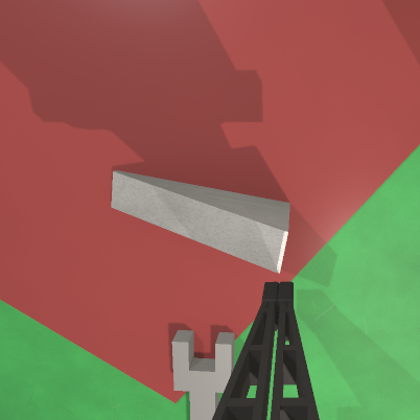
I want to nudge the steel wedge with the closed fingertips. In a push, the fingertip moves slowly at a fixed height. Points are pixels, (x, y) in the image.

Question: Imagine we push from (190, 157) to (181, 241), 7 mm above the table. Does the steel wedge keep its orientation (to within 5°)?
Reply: No.
